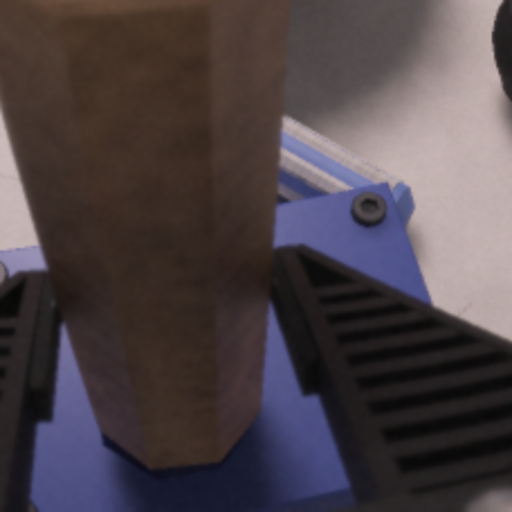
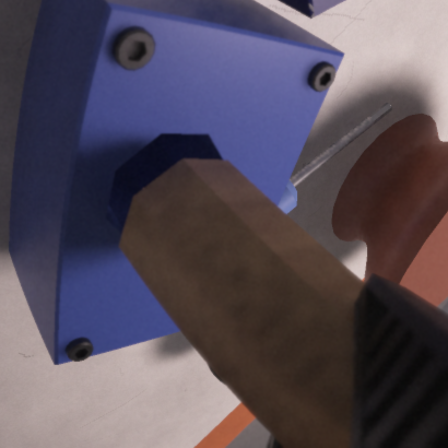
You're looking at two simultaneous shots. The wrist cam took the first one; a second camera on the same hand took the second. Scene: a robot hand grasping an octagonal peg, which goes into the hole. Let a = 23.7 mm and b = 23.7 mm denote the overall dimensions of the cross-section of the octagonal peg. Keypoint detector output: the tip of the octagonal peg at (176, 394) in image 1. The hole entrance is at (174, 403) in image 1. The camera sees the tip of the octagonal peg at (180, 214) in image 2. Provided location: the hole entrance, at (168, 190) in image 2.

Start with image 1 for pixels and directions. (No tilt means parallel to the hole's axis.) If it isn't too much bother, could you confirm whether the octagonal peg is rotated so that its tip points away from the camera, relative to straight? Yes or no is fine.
No
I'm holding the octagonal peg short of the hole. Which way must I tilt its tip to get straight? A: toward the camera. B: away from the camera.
B
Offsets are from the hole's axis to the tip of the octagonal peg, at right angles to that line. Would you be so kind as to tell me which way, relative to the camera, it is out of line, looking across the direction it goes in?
Toward the camera
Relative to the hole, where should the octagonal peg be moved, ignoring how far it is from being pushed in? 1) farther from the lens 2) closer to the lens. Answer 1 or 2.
1
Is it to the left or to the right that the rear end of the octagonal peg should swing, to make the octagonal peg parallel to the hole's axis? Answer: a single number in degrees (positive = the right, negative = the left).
0
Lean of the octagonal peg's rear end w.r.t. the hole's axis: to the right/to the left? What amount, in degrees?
0°
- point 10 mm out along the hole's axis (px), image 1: (171, 382)
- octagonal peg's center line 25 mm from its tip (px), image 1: (168, 323)
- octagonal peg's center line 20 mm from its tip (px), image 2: (250, 291)
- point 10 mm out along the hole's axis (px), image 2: (195, 224)
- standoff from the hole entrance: 6.3 mm
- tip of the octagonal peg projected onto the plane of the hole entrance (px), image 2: (164, 193)
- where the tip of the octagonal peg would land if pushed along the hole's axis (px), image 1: (178, 407)
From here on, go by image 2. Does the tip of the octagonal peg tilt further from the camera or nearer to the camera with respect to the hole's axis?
nearer
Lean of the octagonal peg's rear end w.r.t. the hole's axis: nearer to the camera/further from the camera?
further
